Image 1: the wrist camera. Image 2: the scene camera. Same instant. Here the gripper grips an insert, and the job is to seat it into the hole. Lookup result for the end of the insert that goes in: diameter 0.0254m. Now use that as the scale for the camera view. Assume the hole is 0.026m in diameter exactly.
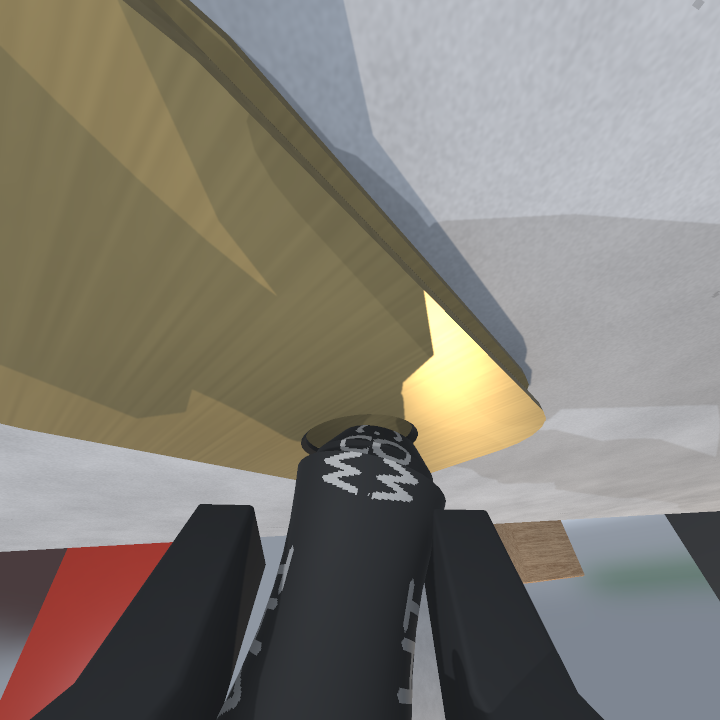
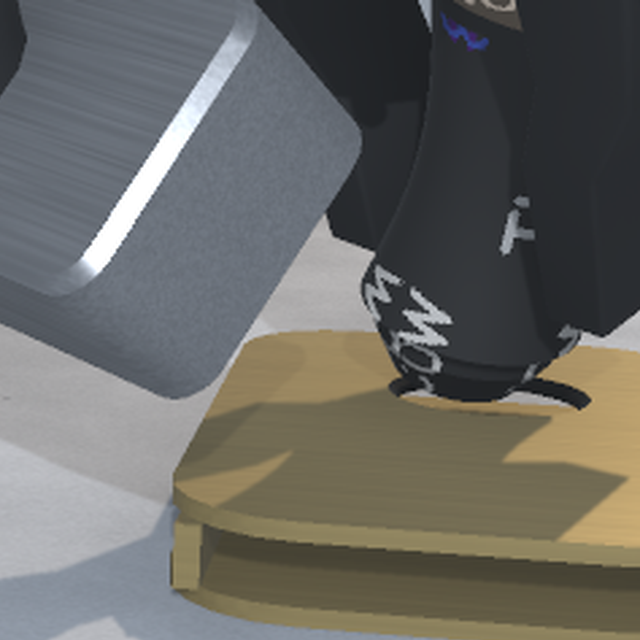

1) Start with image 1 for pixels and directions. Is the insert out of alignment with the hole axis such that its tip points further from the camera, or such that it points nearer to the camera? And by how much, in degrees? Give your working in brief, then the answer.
If it were straight, the insert would be seen about 69° from end-on
It's seen about 62° from end-on
Its rear end leans 69 - 62 = 7° nearer to the camera, so its tip points further from the camera
Answer: 7 deg further
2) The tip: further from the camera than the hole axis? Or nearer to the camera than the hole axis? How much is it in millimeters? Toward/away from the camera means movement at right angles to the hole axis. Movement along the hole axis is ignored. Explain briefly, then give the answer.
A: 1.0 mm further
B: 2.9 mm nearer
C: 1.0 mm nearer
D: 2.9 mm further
Image 1: tip at (377, 447), hole at (360, 441)
Image 2: tip at (455, 368), hole at (489, 392)
Let g be the gap along the axis, d the offset away from image 1's camera, and s the offset to the right in image 1
s ≈ 4.0 mm
In image 1 it looks 1.6 mm out along the axis: 0.92 g + 0.38 d - 0.01 s = 1.6
In image 2 it looks -4.9 mm across the axis (right is positive): 0.62 d - 0.78 s = -4.9
Solving: g = 3.0 mm, d = -2.9 mm
Answer: B
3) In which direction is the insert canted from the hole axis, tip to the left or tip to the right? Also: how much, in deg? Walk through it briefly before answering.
Tip at (377, 447)
30 mm back along its center line: (341, 616)
If it were straight, that would be at (398, 620)
The difference has a component of 55.7 px to the left
At about 6.15 px/mm, that's 55.7 / 6.15 = 9.1 mm
Its rear end leans asin(9.1 / 30) = 18° that way, so its tip points to the right
Answer: 18 deg right
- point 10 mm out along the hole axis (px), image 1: (363, 484)
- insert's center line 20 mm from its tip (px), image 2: (488, 238)
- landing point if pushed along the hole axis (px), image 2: (453, 389)
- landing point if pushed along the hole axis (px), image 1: (376, 435)
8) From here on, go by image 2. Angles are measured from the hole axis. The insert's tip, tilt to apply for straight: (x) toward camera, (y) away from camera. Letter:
x
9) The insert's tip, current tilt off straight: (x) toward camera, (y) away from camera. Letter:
y
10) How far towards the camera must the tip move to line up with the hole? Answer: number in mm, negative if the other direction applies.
0.3
